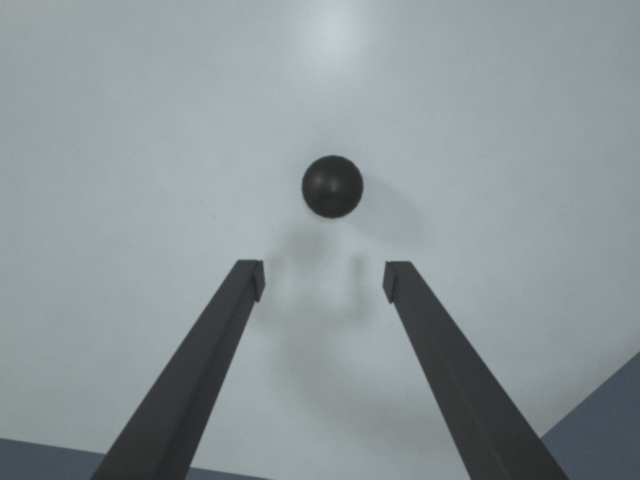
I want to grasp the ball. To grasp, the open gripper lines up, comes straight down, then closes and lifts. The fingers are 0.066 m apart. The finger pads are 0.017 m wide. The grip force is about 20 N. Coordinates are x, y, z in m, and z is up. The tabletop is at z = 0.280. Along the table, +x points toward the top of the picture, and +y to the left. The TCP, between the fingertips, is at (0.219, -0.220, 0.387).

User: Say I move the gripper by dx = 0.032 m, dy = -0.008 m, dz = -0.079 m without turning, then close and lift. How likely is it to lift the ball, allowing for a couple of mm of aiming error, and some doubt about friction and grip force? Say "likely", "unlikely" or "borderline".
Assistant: likely
